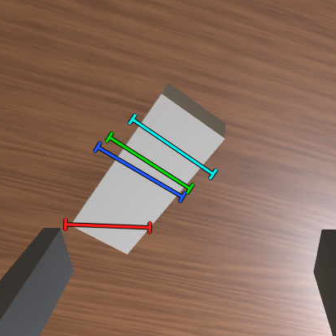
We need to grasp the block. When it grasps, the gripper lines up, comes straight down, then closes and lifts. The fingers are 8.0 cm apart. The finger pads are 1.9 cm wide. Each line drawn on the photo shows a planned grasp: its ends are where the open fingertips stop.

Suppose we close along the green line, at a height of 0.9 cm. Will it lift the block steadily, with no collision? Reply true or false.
true
